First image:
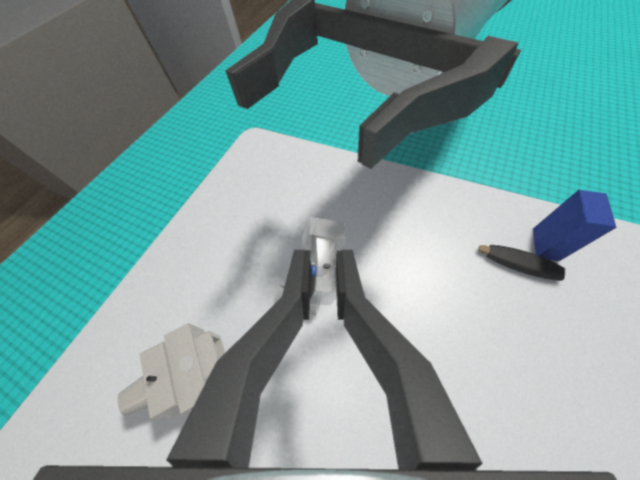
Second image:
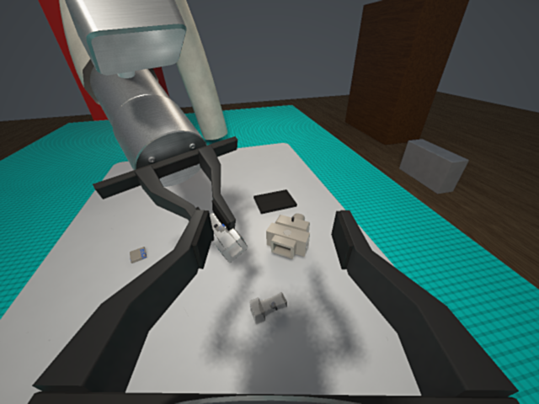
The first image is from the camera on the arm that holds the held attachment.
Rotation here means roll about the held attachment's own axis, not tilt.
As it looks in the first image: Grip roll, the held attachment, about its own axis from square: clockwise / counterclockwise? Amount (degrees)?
Clockwise, 14.4°
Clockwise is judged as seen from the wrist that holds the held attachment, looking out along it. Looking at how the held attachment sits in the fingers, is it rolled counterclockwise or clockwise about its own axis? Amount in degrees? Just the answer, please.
Clockwise, 14.4°
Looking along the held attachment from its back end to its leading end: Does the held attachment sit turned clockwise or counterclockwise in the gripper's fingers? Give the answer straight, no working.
Clockwise
